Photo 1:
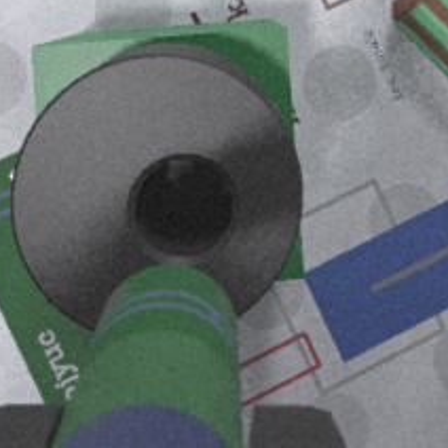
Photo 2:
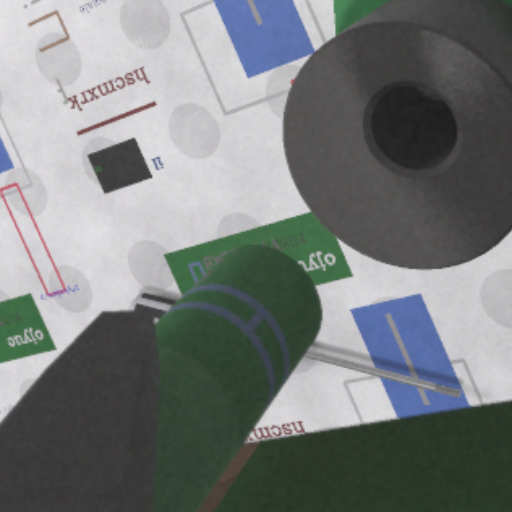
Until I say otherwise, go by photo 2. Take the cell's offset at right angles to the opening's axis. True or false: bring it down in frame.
True
